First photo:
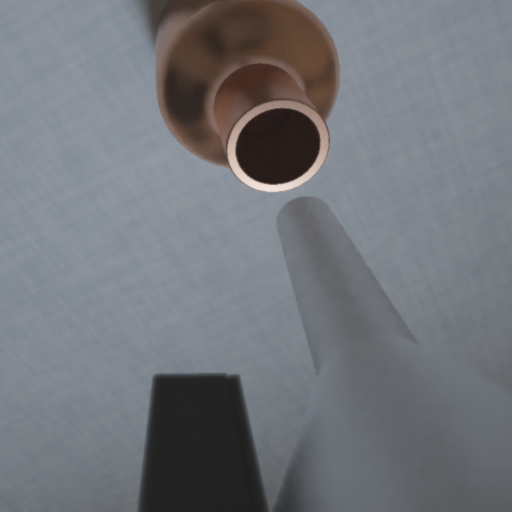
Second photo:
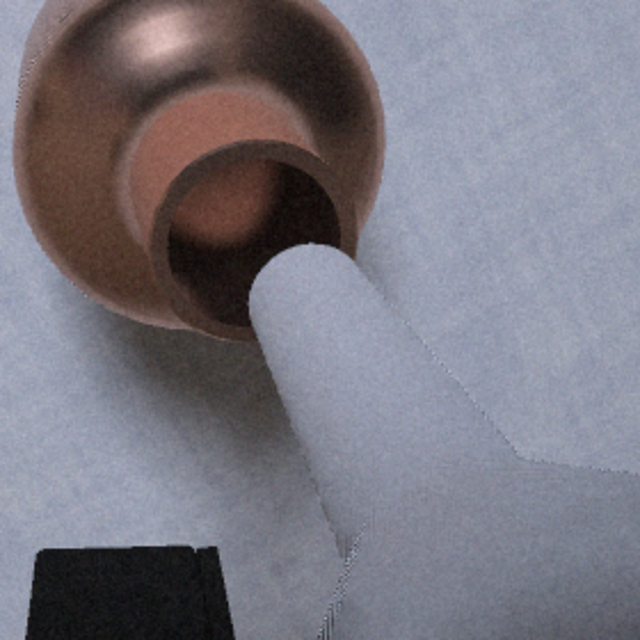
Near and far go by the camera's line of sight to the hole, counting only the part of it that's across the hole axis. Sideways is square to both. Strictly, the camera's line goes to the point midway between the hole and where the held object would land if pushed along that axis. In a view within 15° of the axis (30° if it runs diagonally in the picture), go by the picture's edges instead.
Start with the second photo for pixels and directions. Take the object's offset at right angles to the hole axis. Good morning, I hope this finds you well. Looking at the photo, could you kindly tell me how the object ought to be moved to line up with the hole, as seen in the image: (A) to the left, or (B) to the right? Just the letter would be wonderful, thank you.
A

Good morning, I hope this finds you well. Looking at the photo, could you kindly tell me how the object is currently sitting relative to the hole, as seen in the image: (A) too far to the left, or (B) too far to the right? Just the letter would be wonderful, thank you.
B

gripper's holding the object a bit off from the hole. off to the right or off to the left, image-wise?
to the right

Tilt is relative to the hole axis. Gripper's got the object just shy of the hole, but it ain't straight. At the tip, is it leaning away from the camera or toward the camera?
Toward

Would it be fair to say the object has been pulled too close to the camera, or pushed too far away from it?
pulled

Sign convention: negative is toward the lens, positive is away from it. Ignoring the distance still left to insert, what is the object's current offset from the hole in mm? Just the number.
-3

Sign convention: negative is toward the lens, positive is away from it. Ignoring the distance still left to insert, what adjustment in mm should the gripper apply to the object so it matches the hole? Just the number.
3
